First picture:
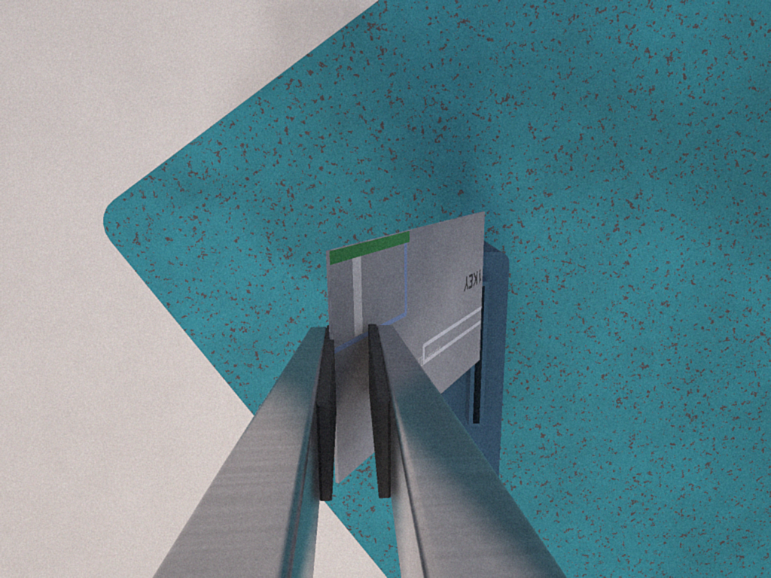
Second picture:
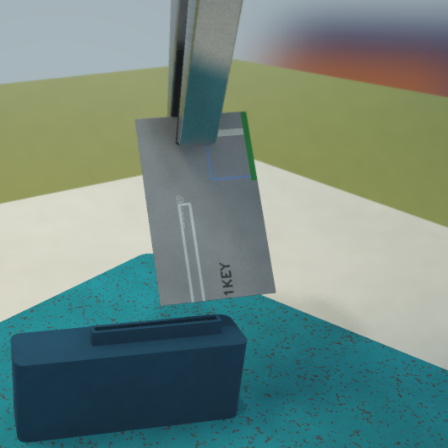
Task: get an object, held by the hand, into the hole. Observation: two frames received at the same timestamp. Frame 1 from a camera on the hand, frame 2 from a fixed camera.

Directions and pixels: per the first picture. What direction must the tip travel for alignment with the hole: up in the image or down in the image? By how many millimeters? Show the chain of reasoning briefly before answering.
Tip at (481, 288), hole at (478, 357)
Gap along the axis ≈ 8.3 mm
Pushed straight in, it lands at (476, 283)
Its miss has a component of 73.9 px up in the image
Scale that way ≈ 2.55 px/mm
Offset = 73.9 / 2.55 = 29.0 mm
Final answer: down, 29.0 mm
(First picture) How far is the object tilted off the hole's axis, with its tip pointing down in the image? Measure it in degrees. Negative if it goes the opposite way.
-2
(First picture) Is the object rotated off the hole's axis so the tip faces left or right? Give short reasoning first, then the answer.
Tip at (481, 288)
50 mm back along its center line: (412, 327)
If it were straight, that would be at (519, 331)
The difference has a component of 101.8 px left
At about 3.74 px/mm, that's 101.8 / 3.74 = 27.2 mm
Its back end leans asin(27.2 / 50) = 33° that way, so its tip points right
Final answer: right
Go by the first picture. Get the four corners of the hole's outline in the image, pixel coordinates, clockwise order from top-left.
(477, 285), (484, 285), (479, 423), (472, 423)
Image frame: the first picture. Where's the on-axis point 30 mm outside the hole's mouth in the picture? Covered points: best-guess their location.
(496, 389)
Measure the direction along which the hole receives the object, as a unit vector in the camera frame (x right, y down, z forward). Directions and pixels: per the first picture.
[-0.02, -0.23, 0.97]
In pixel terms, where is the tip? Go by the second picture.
(218, 299)
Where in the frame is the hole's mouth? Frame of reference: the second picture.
(156, 323)
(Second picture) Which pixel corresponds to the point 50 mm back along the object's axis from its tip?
(202, 190)
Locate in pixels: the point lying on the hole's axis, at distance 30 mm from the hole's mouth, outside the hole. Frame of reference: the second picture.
(160, 263)
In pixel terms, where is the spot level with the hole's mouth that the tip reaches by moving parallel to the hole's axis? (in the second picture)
(217, 315)
